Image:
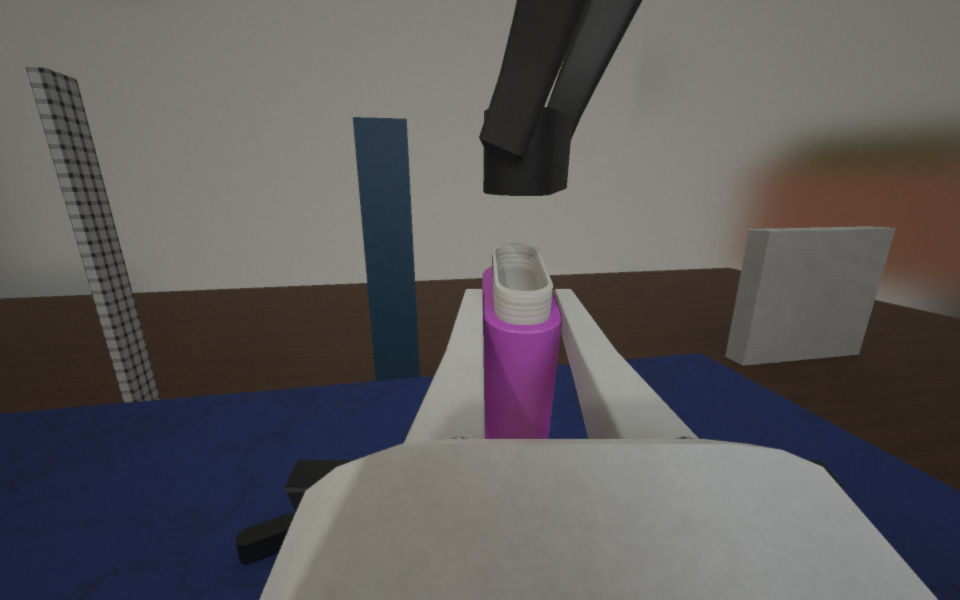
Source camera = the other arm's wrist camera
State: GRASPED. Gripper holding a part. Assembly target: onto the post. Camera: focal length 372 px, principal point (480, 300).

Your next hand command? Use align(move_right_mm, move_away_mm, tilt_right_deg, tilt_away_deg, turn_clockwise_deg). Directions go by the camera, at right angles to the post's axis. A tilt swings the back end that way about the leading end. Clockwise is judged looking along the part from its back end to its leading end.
align(-2.0, -12.1, 0, -7, -20)
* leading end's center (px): (529, 190)
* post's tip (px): (519, 264)
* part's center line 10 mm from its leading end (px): (530, 160)
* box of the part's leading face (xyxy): [483, 186, 566, 196]
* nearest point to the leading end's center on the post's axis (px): (522, 197)
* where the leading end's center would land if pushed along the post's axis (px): (525, 253)
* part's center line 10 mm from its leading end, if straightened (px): (530, 160)
